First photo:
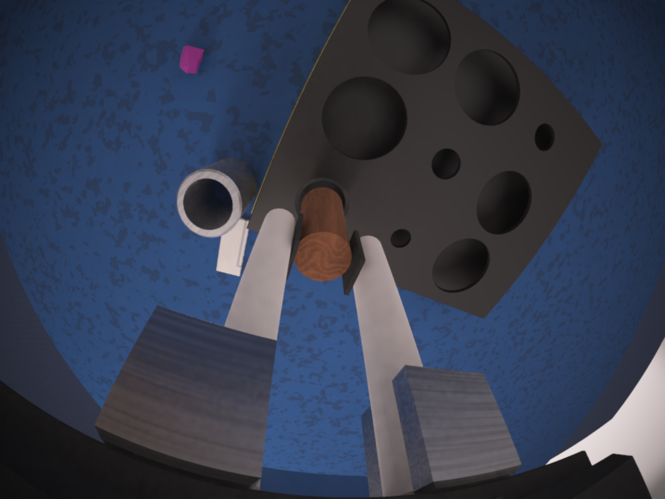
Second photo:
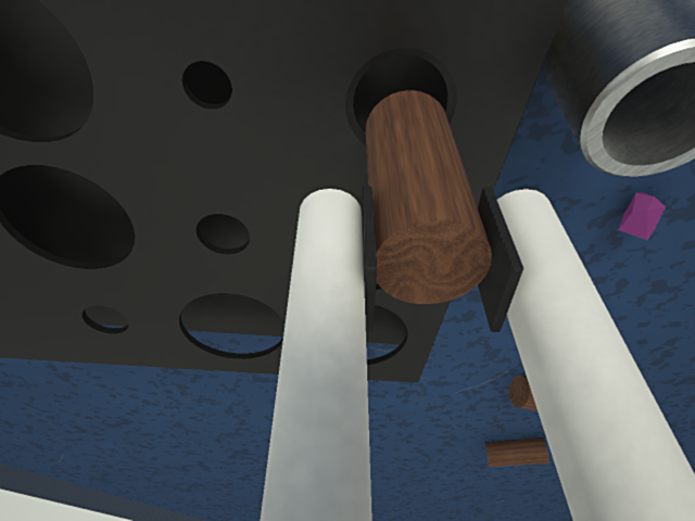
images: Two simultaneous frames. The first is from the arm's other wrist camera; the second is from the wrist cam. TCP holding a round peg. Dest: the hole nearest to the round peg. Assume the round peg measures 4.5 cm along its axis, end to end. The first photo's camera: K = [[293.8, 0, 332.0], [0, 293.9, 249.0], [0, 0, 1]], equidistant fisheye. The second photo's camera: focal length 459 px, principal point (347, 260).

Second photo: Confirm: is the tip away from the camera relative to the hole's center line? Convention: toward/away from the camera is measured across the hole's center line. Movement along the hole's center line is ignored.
Yes

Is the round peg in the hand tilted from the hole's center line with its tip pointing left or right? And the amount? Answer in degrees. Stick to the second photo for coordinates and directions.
0°
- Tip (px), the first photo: (322, 206)
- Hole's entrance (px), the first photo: (322, 203)
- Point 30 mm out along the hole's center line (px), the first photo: (322, 231)
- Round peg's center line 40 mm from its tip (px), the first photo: (322, 250)
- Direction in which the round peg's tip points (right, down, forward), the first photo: [-0.04, -0.50, 0.87]
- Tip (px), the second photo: (406, 130)
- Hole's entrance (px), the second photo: (400, 105)
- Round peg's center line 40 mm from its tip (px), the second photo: (427, 245)
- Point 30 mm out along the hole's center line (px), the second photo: (413, 174)
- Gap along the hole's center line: 8.7 mm
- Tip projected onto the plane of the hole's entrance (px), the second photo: (403, 113)
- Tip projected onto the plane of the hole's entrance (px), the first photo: (322, 200)
